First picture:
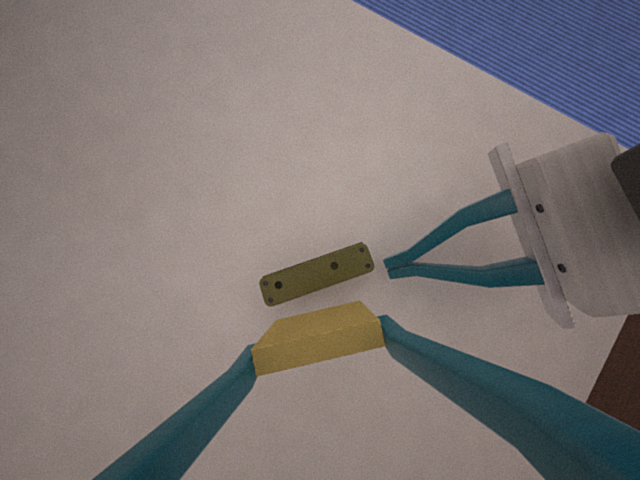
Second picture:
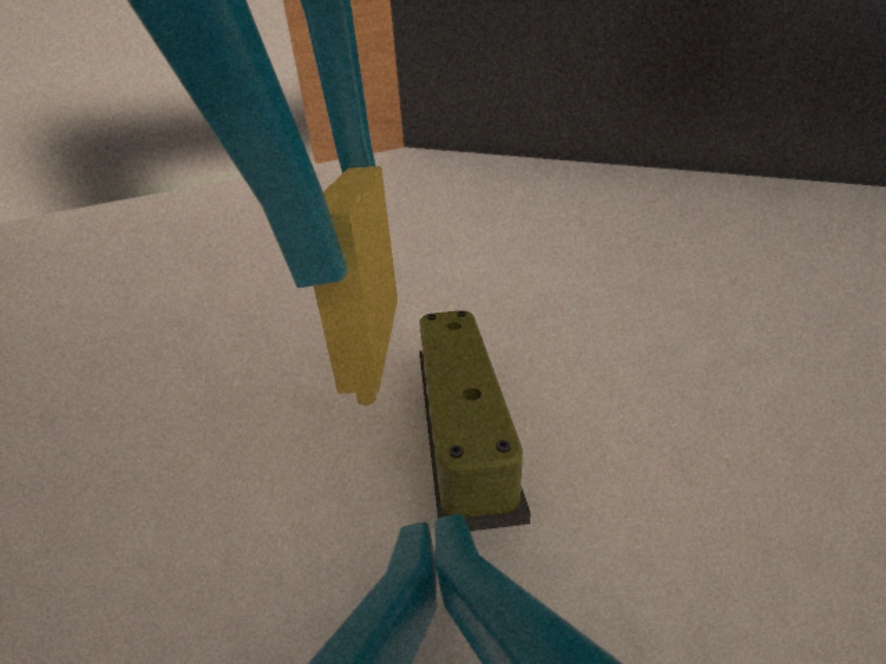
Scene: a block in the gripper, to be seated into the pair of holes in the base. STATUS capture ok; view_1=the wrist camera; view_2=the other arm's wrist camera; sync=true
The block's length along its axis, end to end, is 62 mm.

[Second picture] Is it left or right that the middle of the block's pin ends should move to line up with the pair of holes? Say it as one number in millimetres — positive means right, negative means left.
31.7
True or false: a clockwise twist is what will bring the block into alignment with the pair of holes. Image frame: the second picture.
False
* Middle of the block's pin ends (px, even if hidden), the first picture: (320, 315)
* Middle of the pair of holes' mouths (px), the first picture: (306, 275)
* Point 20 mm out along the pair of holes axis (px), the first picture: (304, 276)
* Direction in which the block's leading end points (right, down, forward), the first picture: [0.02, 0.12, 0.99]
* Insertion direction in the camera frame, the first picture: [0.02, 0.12, 0.99]
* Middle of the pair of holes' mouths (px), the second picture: (461, 355)
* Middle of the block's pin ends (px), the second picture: (376, 360)
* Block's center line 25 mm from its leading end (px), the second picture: (366, 299)
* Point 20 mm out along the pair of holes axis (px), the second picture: (459, 308)
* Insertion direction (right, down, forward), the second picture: [0.06, 0.86, 0.51]
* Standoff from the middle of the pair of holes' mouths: 2.3 mm
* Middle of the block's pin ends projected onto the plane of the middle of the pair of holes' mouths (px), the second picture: (377, 365)
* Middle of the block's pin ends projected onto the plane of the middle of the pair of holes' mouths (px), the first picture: (320, 314)
